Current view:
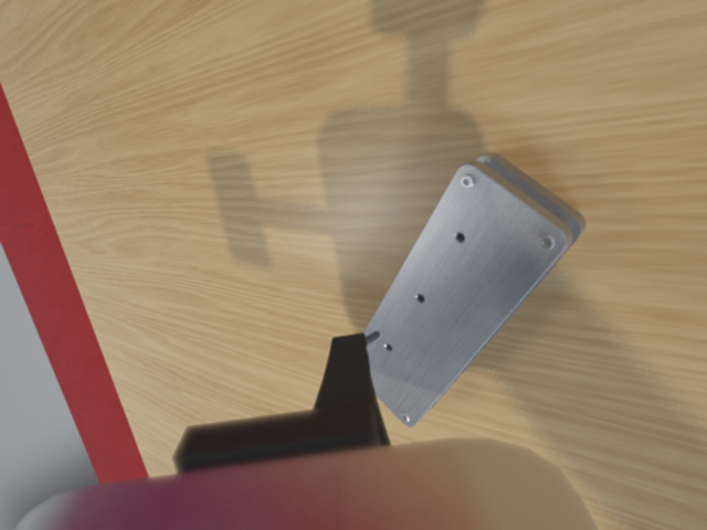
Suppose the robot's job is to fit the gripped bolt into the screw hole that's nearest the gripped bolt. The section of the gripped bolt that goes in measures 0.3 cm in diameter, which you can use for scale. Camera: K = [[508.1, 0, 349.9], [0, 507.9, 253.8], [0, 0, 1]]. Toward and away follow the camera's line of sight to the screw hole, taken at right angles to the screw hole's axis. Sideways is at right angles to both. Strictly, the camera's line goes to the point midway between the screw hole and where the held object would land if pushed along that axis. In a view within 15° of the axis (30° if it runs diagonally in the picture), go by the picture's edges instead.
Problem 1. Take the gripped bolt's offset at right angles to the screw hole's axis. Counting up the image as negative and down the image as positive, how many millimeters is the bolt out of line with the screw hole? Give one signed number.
+1.4 mm

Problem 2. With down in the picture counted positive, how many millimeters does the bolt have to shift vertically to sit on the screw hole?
-1.4 mm

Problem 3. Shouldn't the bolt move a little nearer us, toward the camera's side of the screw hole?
Yes

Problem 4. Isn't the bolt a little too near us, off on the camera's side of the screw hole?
No
